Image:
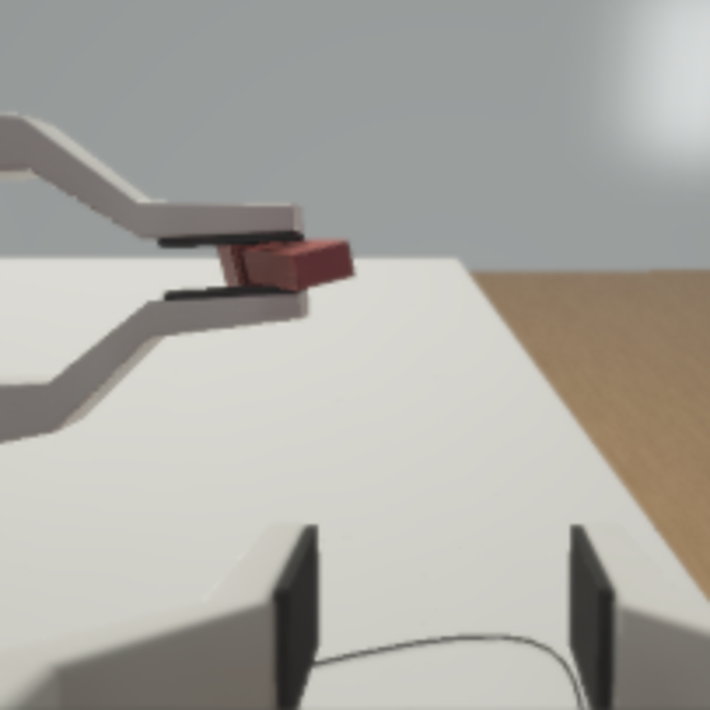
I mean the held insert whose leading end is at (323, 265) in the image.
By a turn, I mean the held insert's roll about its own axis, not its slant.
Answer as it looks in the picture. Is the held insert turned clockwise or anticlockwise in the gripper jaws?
Anticlockwise
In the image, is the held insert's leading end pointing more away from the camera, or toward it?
Toward
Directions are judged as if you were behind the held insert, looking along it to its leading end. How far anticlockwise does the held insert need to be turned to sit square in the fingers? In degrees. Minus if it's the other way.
10
